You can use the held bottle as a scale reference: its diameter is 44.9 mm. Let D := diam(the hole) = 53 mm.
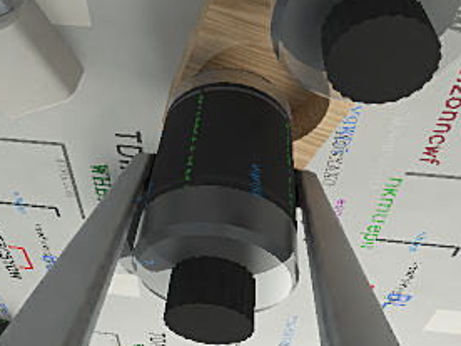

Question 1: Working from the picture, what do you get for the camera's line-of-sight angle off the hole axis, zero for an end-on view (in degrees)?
40°

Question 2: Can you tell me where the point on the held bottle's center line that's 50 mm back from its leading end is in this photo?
(217, 229)

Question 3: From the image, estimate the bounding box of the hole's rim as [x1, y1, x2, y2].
[191, 42, 329, 147]

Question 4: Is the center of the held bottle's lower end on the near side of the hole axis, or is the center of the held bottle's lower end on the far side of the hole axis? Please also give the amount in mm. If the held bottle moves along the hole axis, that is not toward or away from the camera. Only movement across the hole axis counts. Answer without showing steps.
Near side, 1.2 mm

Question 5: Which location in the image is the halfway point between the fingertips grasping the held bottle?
(223, 166)

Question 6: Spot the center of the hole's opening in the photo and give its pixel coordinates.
(259, 100)

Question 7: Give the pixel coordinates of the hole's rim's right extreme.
(329, 104)

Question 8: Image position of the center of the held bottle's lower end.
(229, 113)

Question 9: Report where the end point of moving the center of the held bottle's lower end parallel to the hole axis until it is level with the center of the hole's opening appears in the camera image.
(230, 96)

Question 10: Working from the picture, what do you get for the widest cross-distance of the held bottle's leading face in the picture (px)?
110 px

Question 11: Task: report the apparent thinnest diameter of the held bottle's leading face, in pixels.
81 px

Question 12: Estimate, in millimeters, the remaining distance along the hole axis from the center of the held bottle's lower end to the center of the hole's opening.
10.0 mm
